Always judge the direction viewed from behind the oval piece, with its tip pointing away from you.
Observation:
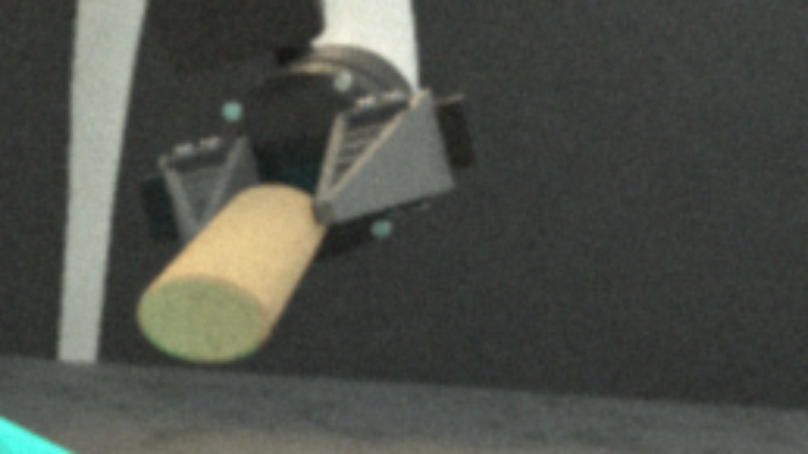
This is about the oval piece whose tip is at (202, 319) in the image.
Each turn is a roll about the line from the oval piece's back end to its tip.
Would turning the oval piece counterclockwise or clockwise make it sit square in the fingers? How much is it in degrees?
20° clockwise
